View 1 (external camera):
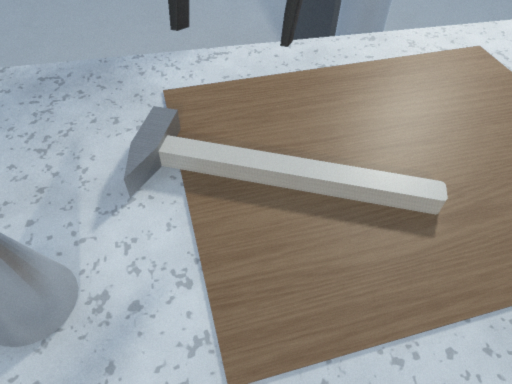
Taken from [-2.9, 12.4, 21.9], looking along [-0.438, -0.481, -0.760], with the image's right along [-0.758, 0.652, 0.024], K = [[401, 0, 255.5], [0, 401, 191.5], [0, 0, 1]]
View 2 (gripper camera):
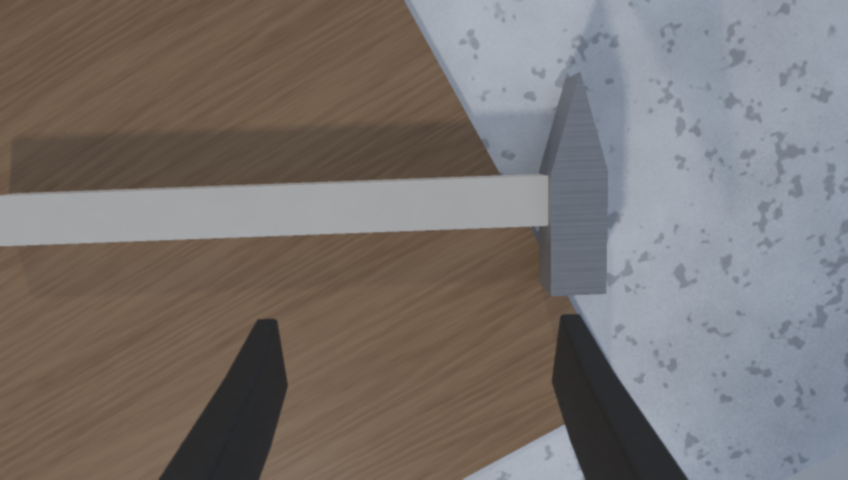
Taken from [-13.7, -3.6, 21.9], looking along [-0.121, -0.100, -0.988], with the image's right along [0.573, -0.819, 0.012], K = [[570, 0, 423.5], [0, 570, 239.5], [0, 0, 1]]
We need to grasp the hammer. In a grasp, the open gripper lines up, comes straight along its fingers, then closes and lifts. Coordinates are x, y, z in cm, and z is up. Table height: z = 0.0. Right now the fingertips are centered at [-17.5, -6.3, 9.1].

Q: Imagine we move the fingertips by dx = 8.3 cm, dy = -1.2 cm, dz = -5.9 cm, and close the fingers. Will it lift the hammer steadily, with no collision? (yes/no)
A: no

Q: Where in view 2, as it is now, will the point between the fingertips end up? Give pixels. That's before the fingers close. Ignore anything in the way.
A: [597, 105]

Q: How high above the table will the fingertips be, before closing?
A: 3.3 cm

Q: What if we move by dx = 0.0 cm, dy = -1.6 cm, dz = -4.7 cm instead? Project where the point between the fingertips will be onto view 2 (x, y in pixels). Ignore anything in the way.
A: [459, 327]
